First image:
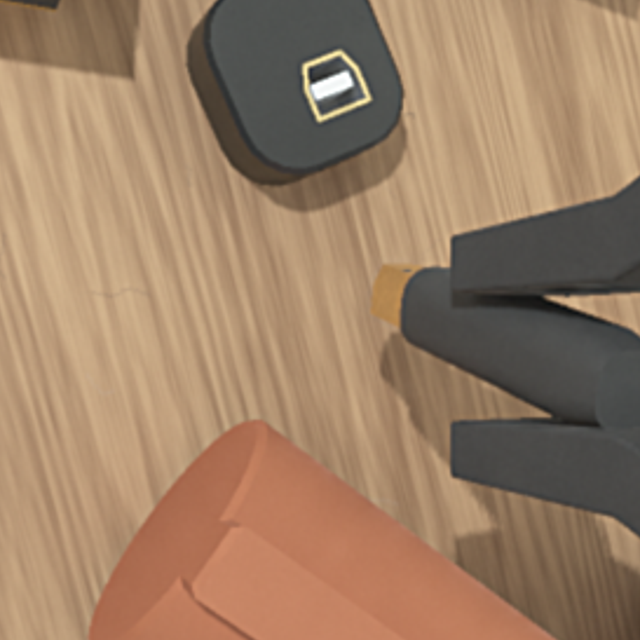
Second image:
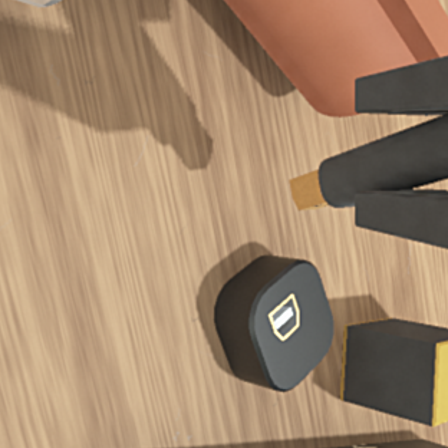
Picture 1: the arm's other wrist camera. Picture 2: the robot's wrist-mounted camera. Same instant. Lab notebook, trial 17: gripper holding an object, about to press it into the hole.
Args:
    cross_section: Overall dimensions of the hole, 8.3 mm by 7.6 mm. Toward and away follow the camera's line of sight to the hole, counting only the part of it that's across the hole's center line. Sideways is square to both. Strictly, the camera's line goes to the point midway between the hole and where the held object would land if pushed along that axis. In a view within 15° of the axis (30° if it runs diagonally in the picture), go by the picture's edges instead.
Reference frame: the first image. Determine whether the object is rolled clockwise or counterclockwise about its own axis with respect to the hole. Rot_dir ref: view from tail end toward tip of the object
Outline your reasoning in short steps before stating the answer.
Across its tip, its midline runs from (394, 313) to (399, 263)
Matched to the hole, that would run from (403, 311) to (389, 265)
So it's rolled about 25° clockwise
Answer: Clockwise

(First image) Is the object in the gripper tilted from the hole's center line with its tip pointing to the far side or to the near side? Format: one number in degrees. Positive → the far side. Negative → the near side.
-1

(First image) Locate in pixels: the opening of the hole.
(333, 84)

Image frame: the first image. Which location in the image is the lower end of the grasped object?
(396, 288)

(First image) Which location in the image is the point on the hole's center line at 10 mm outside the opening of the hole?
(355, 69)

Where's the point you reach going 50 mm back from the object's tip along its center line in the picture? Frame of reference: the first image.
(612, 381)

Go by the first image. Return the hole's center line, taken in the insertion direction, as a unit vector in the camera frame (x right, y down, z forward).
[-0.36, 0.01, 0.93]

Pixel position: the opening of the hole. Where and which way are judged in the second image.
(285, 318)

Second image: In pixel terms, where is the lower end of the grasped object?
(304, 194)

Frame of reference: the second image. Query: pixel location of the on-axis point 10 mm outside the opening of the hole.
(316, 325)

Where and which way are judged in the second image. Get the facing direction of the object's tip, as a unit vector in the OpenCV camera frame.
[-0.64, 0.25, 0.72]

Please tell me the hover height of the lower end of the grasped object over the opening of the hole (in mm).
11.0 mm

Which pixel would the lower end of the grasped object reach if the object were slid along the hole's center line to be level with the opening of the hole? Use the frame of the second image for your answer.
(270, 192)

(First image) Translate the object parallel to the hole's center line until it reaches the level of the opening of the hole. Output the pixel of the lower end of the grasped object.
(370, 293)

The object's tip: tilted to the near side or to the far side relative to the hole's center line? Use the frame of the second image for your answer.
Far side
